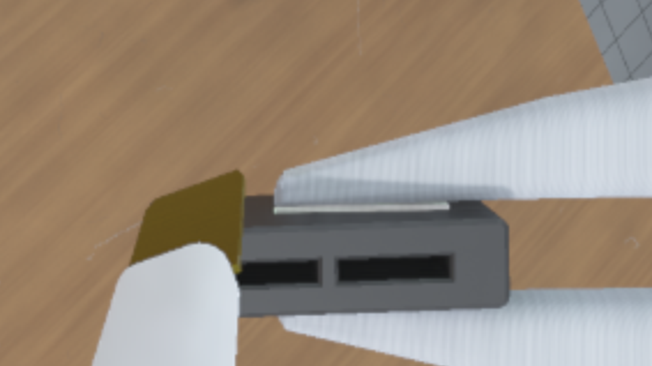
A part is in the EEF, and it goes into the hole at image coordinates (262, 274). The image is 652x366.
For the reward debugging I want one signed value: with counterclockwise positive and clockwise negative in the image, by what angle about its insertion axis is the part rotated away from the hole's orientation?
19°
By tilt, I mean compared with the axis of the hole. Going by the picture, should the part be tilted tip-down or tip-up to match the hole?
tip-down
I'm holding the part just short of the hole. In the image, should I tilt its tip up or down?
Down
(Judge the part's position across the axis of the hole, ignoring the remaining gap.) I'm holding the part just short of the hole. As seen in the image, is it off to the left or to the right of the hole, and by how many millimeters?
To the left, 14 mm
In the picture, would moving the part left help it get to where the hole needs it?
No
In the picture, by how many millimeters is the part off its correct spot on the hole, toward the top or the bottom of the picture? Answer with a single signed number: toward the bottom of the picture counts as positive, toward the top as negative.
-22 mm
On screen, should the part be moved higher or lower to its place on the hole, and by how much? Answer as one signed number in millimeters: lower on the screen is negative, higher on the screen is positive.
-22 mm
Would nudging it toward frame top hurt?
Yes
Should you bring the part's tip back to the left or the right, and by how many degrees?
The left, 3°
